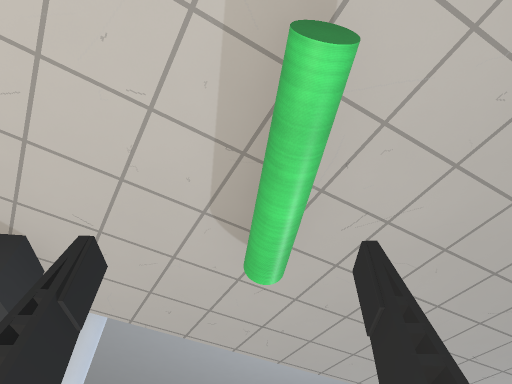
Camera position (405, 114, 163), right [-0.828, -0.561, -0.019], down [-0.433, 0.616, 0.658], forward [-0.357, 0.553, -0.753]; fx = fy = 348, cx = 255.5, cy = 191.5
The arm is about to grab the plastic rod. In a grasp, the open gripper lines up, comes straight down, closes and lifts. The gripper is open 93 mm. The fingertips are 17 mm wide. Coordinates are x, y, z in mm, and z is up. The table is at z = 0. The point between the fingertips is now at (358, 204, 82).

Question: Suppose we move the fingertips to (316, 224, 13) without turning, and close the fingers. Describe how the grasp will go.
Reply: It's held firmly, and lifts cleanly.
